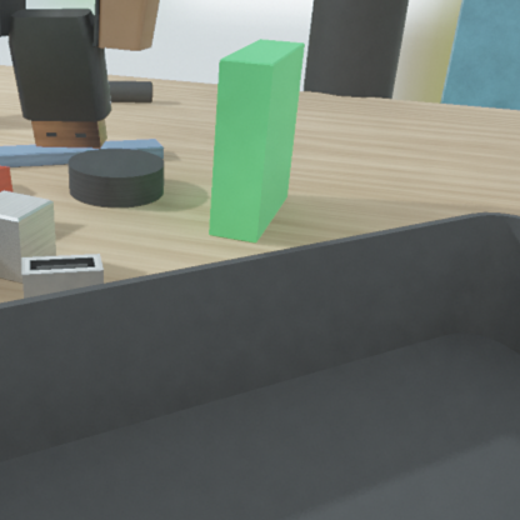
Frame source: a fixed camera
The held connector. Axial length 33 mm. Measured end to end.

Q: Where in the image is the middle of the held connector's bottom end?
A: (71, 143)

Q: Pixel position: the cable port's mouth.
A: (62, 263)

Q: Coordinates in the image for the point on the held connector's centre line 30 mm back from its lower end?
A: (53, 27)

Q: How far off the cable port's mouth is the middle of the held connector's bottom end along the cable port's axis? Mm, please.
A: 35.7 mm

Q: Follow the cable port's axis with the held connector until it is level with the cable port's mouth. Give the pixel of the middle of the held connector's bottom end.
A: (76, 263)

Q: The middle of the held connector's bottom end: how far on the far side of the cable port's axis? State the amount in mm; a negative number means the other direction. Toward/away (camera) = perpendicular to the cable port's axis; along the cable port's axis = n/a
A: 0.0

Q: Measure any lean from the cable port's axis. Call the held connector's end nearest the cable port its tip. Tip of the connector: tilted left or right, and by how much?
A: Right by 6°

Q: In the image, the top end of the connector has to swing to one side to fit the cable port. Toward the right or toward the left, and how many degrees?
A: Toward the right, 6°

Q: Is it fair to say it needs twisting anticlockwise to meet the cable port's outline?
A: Yes

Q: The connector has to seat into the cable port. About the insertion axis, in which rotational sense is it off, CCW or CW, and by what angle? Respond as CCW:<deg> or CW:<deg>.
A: CW:21

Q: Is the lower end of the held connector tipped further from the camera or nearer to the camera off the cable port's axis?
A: further

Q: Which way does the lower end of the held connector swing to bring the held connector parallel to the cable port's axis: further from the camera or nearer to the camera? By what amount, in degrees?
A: nearer, 7°
